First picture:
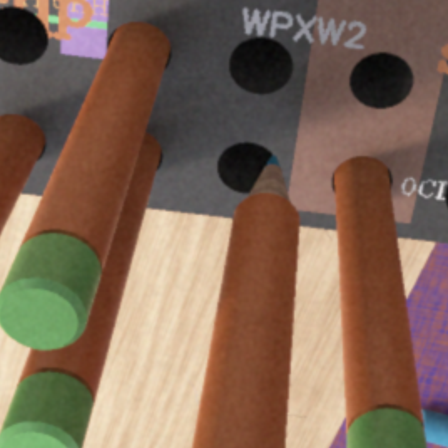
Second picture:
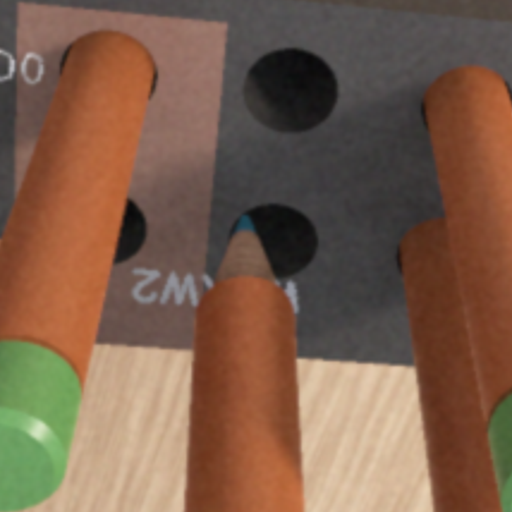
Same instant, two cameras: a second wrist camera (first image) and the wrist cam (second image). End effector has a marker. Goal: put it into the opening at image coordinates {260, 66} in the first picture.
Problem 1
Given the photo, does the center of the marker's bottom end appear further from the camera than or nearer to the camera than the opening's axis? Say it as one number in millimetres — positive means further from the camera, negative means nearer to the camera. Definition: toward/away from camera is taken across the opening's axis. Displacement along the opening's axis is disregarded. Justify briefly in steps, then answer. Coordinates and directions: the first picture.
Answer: The first picture: leading end at (274, 157), opening at (260, 66)
The second picture: leading end at (245, 219), opening at (273, 242)
Let g be the gap along the axis, d the offset away from the first picture's camera, and s the offset to the right in the first picture
s ≈ 4.5 mm
In the first picture it looks 19.0 mm out along the axis: 0.47 g + 0.88 d - 0.02 s = 19.0
In the second picture it looks -3.2 mm out along the axis: 0.55 g - 0.83 d - 0.02 s = -3.2
Solving: g = 15.0 mm, d = 13.7 mm
Answer: 13.7

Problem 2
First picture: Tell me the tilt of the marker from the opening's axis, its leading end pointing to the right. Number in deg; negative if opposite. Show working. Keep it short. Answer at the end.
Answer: Leading end at (274, 157)
50 mm back along its center line: (254, 324)
If it were straight, that would be at (264, 330)
The difference has a component of 10.6 px to the left
At about 6.17 px/mm, that's 10.6 / 6.17 = 1.7 mm
Its tail end leans asin(1.7 / 50) = 2° that way, so its leading end points to the right
Answer: 2

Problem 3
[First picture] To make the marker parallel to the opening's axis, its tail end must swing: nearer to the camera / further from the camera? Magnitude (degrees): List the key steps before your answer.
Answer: If it were straight, the marker would be seen about 33° from end-on
It's seen about 32° from end-on
Its tail end leans 33 - 32 = 1° nearer to the camera, so its leading end points further from the camera
Answer: 1° further
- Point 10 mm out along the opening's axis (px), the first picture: (258, 88)
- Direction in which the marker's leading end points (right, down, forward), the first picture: [0.05, -0.38, 0.92]
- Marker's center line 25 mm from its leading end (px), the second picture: (244, 329)
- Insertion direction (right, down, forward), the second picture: [-0.05, -0.45, 0.89]
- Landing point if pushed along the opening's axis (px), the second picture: (248, 166)
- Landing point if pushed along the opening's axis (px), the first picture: (276, 120)
